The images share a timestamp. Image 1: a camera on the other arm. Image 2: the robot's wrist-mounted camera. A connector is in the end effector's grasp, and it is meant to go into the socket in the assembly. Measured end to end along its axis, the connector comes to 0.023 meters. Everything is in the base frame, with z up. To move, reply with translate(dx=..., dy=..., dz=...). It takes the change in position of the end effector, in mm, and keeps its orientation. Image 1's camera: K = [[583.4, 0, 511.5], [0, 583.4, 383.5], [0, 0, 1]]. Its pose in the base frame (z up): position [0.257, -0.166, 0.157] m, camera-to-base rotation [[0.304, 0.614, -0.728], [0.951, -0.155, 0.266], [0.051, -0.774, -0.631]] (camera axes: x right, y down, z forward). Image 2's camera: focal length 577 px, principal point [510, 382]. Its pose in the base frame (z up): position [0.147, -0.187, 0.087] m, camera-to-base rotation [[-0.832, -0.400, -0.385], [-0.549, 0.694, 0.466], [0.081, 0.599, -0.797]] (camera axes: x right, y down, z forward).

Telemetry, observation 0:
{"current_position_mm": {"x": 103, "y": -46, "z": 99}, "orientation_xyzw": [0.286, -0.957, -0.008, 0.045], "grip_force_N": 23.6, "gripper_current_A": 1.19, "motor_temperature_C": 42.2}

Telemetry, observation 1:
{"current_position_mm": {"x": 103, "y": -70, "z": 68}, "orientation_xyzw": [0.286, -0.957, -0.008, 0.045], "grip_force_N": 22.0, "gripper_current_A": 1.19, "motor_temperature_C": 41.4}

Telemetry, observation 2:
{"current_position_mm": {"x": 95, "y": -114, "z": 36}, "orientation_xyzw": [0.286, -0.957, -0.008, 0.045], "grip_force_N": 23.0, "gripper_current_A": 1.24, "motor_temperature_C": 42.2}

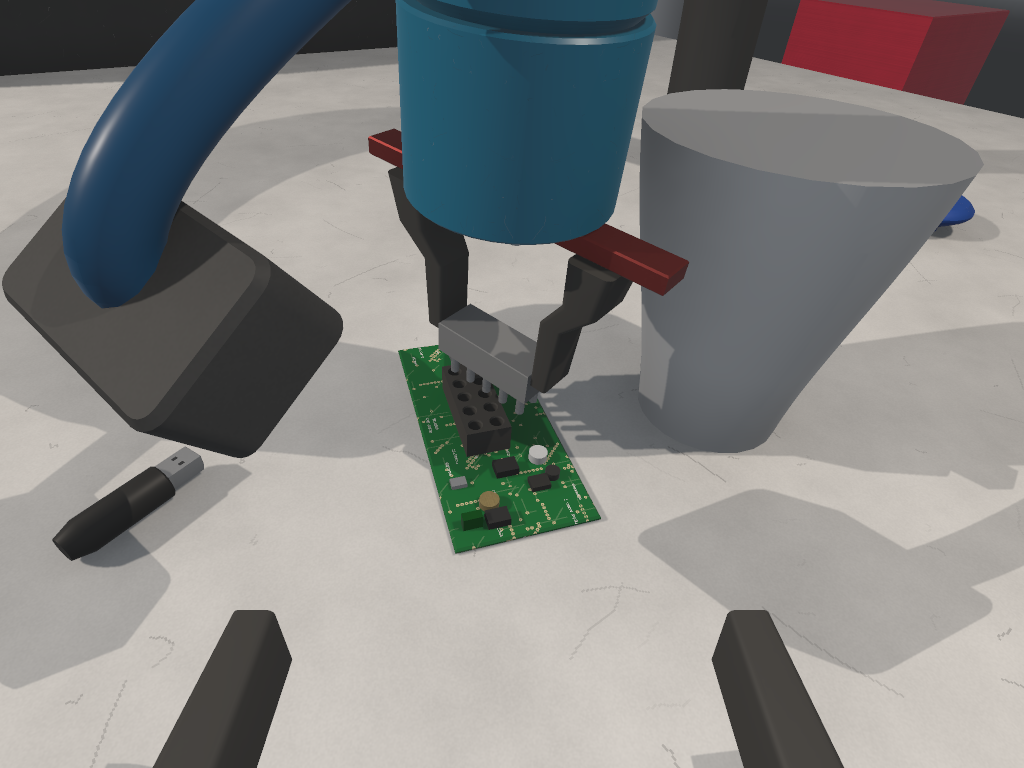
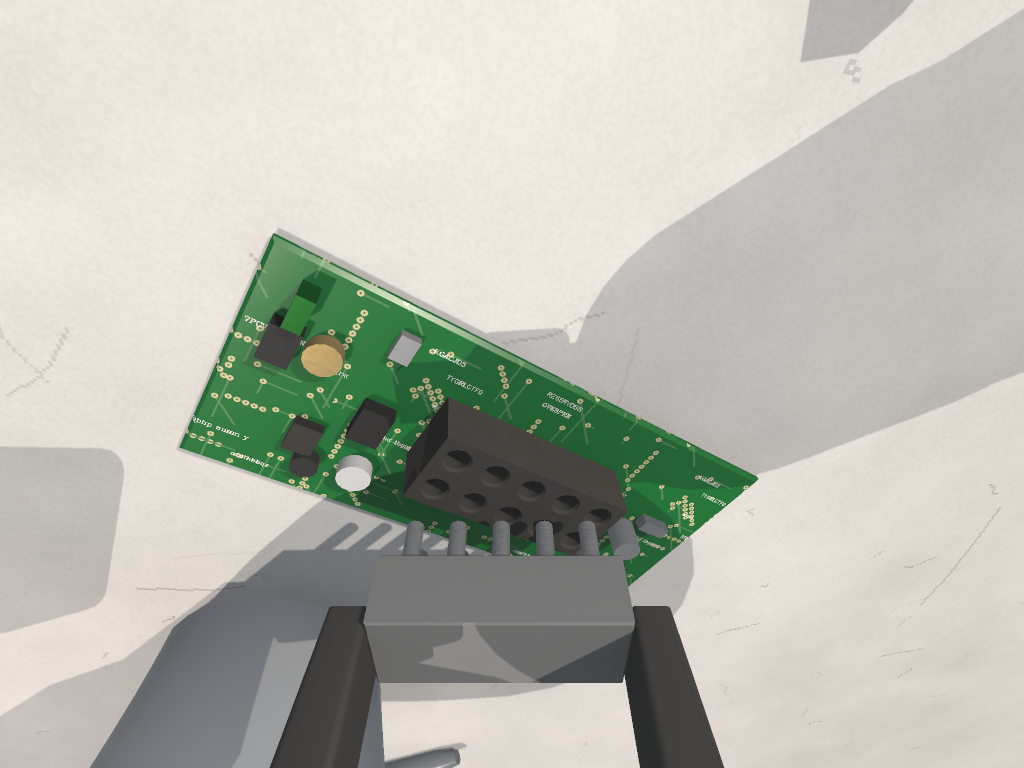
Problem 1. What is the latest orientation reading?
[0.286, -0.957, -0.008, 0.045]

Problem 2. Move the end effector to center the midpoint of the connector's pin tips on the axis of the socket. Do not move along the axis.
translate(dx=0, dy=-7, dz=0)

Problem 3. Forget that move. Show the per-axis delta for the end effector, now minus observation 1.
{"x": -8, "y": -44, "z": -32}

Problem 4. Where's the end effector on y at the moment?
-114 mm
